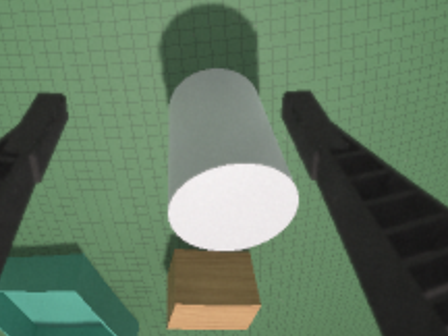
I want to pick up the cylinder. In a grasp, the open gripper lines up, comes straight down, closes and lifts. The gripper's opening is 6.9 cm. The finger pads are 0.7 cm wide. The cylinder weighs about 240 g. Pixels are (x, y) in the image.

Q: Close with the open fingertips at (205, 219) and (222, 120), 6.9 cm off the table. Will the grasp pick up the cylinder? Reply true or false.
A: true
